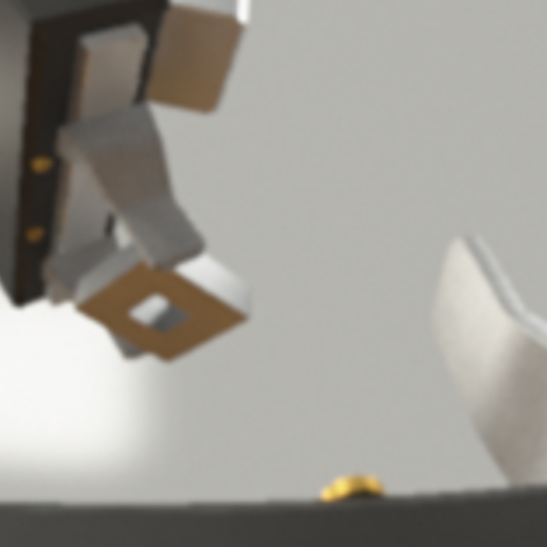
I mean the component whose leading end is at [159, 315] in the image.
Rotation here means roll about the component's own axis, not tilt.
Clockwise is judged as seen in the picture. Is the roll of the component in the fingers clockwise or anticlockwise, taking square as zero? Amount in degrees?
28.4 degrees clockwise

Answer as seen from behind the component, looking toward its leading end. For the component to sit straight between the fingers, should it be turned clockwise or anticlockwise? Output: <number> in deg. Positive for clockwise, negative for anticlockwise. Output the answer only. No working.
28.4
